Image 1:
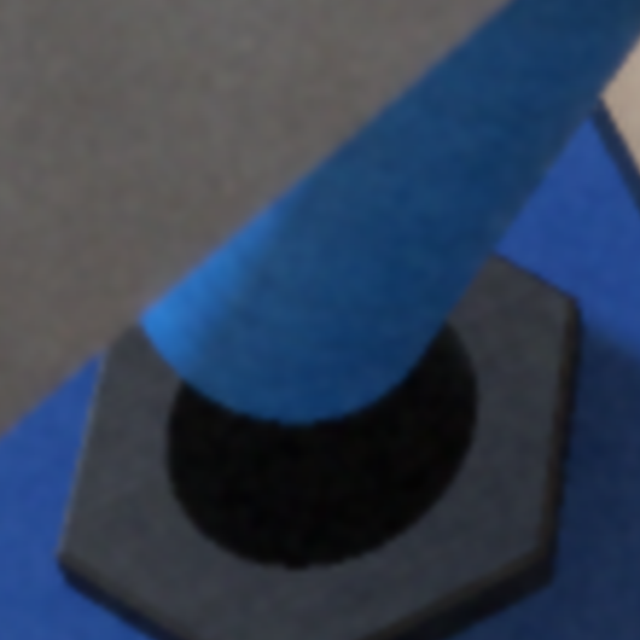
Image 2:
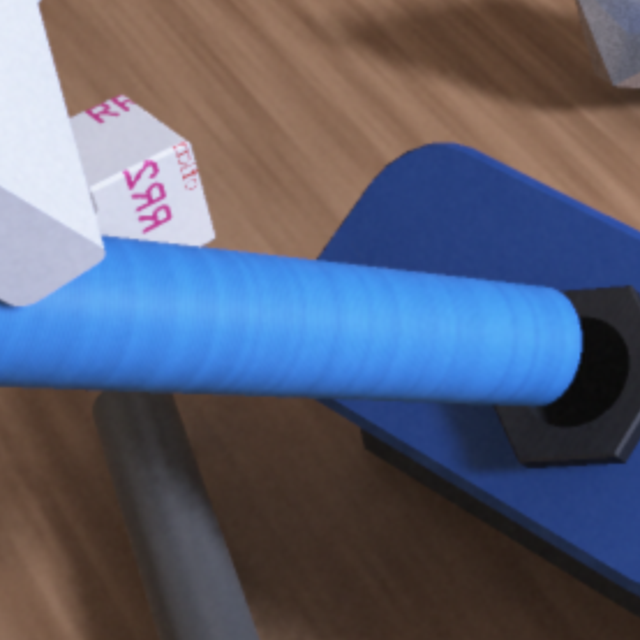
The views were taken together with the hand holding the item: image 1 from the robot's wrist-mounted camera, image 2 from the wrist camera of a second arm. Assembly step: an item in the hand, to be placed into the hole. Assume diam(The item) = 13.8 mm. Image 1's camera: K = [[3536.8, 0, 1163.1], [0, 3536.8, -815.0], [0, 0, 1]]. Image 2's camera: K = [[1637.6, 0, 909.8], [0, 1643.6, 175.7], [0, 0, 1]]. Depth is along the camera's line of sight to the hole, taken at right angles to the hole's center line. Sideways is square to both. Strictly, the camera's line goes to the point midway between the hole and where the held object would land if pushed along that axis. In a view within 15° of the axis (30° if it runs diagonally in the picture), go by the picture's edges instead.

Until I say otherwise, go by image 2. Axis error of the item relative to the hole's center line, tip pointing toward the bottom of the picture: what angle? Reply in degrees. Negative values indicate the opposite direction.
-24
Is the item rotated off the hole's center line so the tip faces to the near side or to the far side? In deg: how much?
Near side, 10°
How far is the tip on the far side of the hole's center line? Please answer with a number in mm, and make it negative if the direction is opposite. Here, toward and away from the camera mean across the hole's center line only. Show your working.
Image 2: tip at [538, 346], hole at [574, 371]
Image 1: tip at [287, 270], hole at [322, 419]
Let g be the gap along the axis, d the offset away from image 2's camera, and s the offset downward in image 2
s ≈ 0.4 mm
In image 2 it looks 5.1 mm out along the axis: 0.51 g + 0.86 d = 5.1
In image 1 it looks 6.5 mm out along the axis: 0.5 g - 0.87 d - 0.05 s = 6.5
Solving: g = 11.5 mm, d = -0.9 mm
=> -0.9
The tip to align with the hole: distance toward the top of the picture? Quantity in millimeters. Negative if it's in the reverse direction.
+0.4
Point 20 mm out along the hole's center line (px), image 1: [250, 187]
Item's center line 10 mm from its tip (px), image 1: [358, 158]
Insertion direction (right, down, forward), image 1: [-0.01, 0.73, 0.68]
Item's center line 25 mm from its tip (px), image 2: [359, 332]
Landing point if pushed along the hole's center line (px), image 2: [577, 377]
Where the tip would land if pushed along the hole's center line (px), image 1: [327, 400]
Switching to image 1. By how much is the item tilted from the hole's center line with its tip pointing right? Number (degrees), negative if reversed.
-24
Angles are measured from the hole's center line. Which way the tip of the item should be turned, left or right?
It should be turned to the right.
